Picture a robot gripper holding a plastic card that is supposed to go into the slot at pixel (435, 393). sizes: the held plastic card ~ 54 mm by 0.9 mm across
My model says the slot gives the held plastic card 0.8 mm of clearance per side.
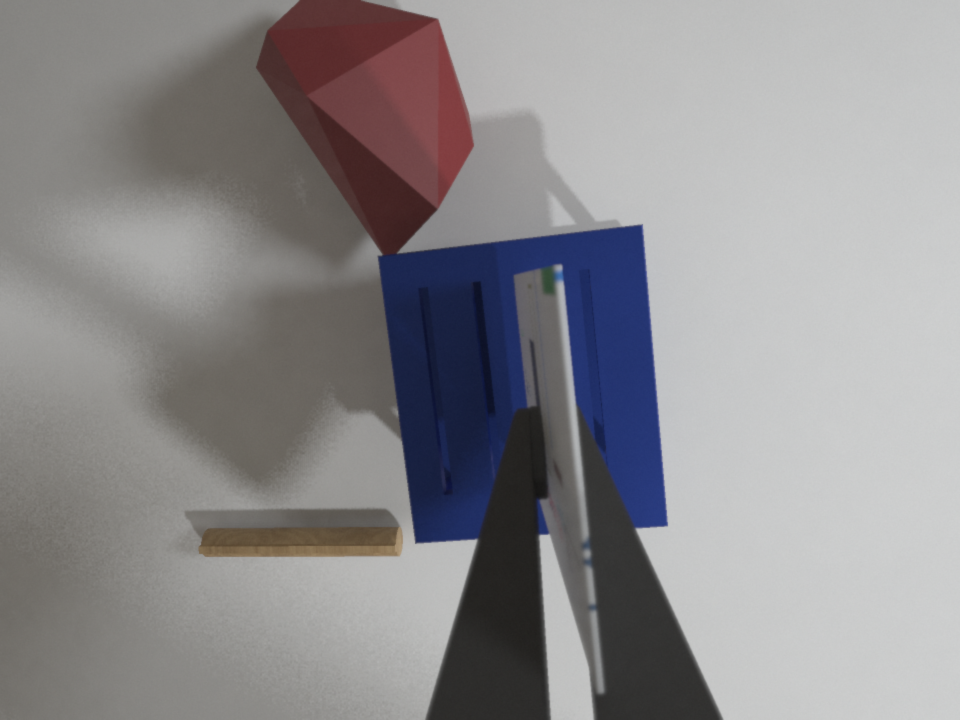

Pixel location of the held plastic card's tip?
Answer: [526, 383]

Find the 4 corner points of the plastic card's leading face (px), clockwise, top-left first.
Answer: [514, 281], [517, 280], [539, 483], [535, 483]

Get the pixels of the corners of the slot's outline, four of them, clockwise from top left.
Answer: [418, 288], [427, 287], [453, 494], [443, 495]

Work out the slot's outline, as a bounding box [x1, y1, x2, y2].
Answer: [418, 287, 453, 495]

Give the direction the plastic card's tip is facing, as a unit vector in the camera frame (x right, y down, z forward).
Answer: [-0.02, -0.11, 0.99]

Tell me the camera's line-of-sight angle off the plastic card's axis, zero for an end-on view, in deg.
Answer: 9 deg

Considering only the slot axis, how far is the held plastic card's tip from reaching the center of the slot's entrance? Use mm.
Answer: Can't tell exactly from nearly end-on: about 0 to 12 mm. A look from the side would help.

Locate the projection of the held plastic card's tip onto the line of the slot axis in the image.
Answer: [431, 398]

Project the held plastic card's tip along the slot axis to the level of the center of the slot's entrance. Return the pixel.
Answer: [528, 379]

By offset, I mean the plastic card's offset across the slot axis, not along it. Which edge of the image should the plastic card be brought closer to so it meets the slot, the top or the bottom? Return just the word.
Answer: bottom

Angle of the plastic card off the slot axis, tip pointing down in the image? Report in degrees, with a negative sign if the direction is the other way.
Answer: +1

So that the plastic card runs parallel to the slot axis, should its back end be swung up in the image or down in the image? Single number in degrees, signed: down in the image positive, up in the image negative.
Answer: +1

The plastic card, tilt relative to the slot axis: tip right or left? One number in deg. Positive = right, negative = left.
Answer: -7

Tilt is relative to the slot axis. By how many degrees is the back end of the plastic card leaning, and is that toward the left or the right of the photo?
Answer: 7°, toward the right.
